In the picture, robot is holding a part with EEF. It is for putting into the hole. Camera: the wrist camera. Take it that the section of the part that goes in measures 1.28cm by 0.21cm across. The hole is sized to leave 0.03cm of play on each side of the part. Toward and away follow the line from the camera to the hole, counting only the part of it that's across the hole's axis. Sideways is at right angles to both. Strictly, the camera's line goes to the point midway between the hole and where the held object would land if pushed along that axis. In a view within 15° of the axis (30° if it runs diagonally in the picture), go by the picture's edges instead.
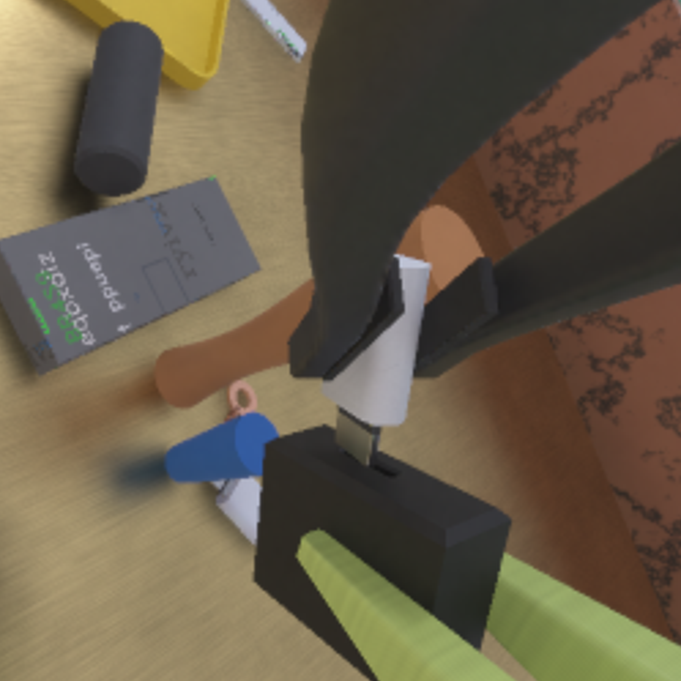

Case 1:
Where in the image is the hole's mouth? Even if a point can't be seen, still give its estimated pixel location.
[369, 461]
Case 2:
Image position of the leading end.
[354, 453]
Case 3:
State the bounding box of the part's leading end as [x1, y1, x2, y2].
[334, 440, 375, 467]
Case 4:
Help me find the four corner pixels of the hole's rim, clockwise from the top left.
[340, 450], [349, 447], [399, 472], [390, 475]
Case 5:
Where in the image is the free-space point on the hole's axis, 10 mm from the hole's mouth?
[375, 417]
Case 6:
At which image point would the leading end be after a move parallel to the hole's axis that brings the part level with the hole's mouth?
[352, 461]
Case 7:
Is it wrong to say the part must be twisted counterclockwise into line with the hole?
No
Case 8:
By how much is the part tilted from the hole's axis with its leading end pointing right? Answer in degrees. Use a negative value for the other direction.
0
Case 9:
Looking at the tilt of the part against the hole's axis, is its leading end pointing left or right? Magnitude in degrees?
0 degrees
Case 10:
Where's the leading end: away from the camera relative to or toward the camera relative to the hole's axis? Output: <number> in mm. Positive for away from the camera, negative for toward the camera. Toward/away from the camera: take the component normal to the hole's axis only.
-1
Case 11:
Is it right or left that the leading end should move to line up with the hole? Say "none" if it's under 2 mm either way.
right
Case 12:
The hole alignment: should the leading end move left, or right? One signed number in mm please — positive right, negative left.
3
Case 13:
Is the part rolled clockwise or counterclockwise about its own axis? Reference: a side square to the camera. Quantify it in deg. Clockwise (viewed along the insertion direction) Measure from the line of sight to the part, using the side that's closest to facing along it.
counterclockwise, 36 degrees
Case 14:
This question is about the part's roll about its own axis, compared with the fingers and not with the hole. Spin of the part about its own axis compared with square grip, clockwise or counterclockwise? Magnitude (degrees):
counterclockwise, 15 degrees
